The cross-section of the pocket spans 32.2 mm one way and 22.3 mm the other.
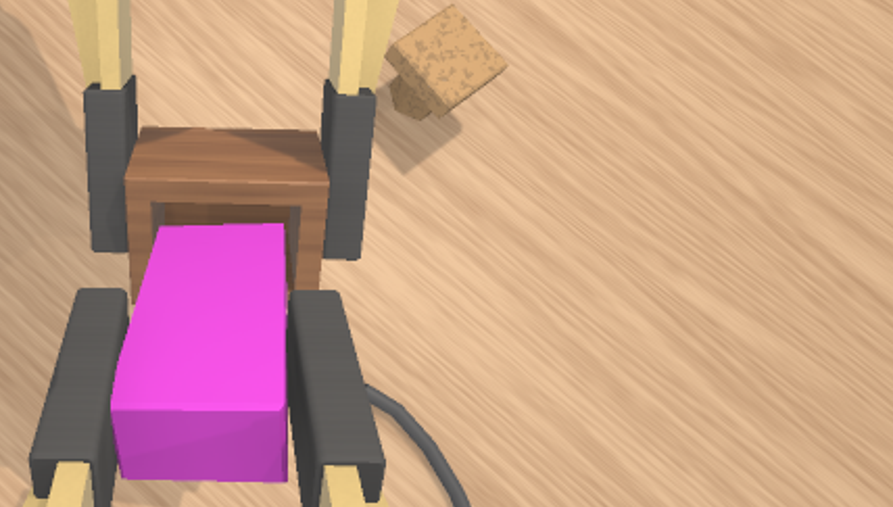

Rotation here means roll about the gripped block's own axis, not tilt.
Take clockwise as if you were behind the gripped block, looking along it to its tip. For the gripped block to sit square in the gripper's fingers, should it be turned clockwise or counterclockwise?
clockwise
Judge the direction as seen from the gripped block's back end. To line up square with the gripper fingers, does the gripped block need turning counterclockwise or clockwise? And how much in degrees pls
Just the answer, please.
clockwise, 5°
